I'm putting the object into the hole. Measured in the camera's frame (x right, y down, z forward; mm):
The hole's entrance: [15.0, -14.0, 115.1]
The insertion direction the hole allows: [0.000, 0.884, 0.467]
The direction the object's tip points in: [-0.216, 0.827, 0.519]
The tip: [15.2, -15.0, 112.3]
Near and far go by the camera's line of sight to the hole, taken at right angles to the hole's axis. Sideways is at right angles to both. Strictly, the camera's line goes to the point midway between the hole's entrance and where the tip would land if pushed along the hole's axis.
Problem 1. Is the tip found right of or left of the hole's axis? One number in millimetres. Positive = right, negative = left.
0.5
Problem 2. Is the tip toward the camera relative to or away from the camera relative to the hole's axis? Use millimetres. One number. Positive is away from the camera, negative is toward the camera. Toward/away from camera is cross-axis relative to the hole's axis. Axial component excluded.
-2.0
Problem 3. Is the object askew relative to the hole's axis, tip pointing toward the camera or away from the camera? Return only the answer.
Away
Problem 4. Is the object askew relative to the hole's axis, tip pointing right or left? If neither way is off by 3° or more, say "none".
Left
